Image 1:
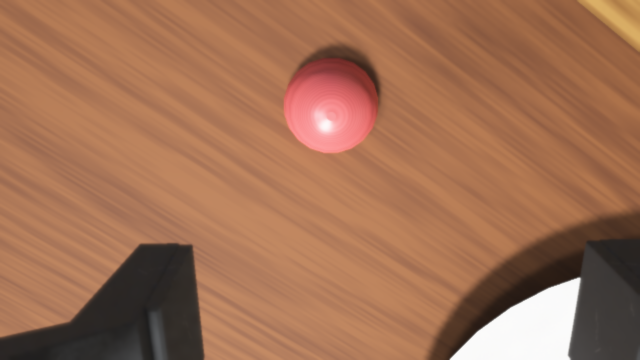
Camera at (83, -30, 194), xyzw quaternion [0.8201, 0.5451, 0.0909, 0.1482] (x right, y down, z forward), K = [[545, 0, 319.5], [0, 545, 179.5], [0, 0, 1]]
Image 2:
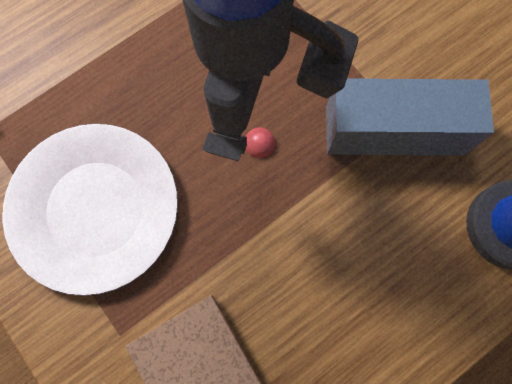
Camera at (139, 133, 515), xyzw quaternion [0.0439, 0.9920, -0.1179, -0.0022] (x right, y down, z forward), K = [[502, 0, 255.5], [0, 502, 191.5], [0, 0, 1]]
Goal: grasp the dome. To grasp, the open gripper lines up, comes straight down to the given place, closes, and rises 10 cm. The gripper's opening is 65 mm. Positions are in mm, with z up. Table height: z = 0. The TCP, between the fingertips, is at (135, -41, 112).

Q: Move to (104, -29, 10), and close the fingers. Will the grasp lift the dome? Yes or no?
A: No

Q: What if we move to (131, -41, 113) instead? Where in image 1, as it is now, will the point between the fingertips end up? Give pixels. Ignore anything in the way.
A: (380, 289)
